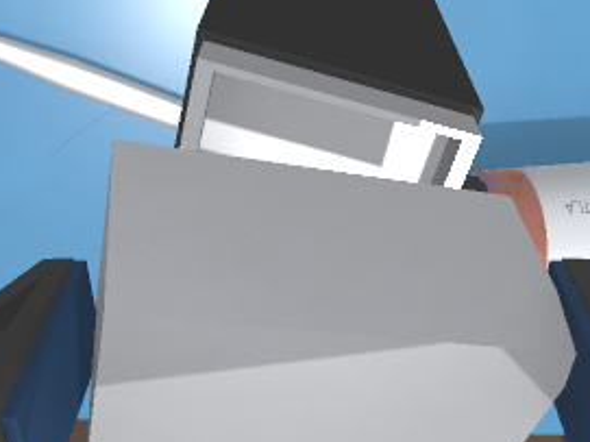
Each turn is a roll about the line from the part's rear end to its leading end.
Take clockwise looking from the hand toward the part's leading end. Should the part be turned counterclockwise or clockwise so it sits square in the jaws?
counterclockwise
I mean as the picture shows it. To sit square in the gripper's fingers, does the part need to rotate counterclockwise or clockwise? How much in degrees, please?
15° counterclockwise
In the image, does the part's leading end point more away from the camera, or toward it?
away
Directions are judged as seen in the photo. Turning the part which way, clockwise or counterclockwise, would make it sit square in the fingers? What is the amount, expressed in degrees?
15° counterclockwise
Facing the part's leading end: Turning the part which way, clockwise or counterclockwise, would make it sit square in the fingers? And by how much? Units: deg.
15° clockwise
